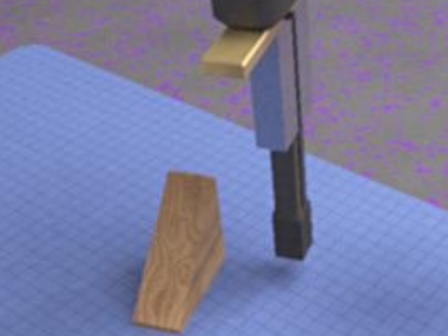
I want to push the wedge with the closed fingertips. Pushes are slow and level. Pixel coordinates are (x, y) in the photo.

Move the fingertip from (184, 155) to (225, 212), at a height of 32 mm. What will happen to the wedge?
It slides, and turns clockwise by about 25° (seen from above).
